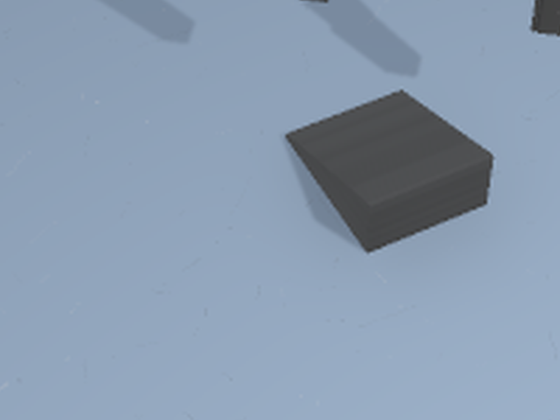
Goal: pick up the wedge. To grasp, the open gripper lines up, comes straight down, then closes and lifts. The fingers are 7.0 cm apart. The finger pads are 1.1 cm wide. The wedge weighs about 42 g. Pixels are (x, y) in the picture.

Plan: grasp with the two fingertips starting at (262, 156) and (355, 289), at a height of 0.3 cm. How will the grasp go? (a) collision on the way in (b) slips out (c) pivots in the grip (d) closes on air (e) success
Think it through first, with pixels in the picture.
Way in: clear.
Between the pads: nothing. They close 0.7 cm to the side of it.
Answer: d
